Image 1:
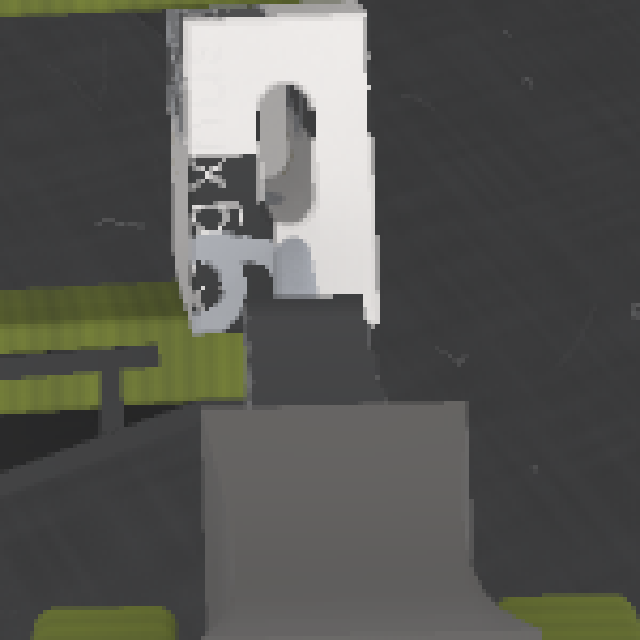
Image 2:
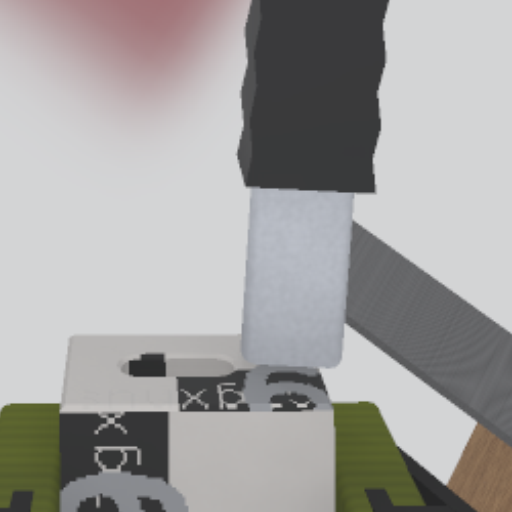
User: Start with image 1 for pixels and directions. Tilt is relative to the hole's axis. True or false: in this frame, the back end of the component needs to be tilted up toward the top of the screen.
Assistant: True
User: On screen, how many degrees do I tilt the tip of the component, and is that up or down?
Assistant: 3.7°, down
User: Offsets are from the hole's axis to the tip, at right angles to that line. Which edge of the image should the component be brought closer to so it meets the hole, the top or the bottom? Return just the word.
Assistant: top
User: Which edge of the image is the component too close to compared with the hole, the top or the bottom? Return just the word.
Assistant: bottom
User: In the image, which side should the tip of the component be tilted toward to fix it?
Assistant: Left
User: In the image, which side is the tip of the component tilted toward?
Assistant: Right
